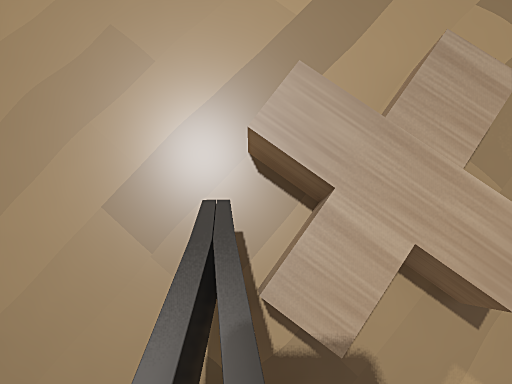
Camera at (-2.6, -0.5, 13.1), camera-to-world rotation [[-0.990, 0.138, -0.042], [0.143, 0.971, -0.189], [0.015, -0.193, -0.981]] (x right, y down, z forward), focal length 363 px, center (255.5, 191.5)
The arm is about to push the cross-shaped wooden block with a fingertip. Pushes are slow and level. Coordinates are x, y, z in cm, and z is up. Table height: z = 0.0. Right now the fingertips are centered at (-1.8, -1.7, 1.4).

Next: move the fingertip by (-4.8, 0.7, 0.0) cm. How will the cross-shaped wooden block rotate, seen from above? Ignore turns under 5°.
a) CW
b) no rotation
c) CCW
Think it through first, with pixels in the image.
The push goes from (218, 228) to (370, 227).
In the image, it goes mostly right.
The center of mass is at (383, 187).
The push's line passes below the center of mass.
Pushing right, below the center of mass, turns it counterclockwise.
Answer: c

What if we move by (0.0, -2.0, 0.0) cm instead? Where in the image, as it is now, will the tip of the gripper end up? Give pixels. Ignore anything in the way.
(211, 168)
